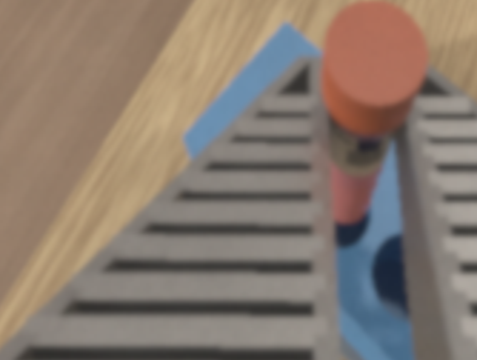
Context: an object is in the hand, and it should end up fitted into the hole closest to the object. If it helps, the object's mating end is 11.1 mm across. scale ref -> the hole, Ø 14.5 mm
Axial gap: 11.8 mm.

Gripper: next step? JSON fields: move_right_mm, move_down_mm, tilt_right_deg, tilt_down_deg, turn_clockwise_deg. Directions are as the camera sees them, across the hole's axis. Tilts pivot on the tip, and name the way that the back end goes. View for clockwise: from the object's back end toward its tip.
{"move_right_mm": -0.8, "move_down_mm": 0.4, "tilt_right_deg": 0, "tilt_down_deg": 0, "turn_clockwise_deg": 0}
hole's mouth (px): [338, 207]
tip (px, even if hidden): [344, 191]
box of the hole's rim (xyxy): [304, 169, 371, 248]
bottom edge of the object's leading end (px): [345, 220]
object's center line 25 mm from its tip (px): [352, 156]
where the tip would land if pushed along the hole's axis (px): [341, 205]
